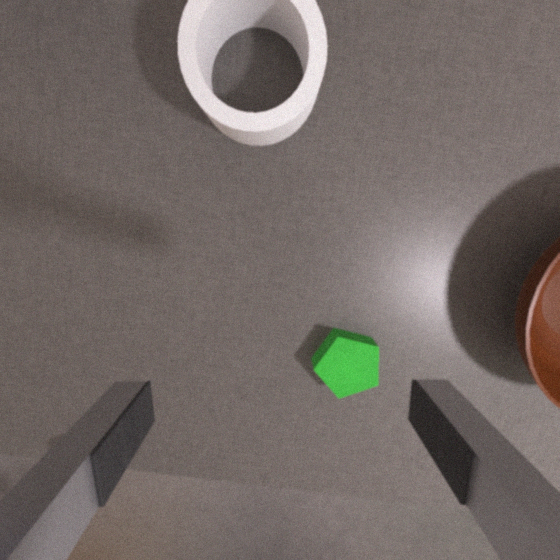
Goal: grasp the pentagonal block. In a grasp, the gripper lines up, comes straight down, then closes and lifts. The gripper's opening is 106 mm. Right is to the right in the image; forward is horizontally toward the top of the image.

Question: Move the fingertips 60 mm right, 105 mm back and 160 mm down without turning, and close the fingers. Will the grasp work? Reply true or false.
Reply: false
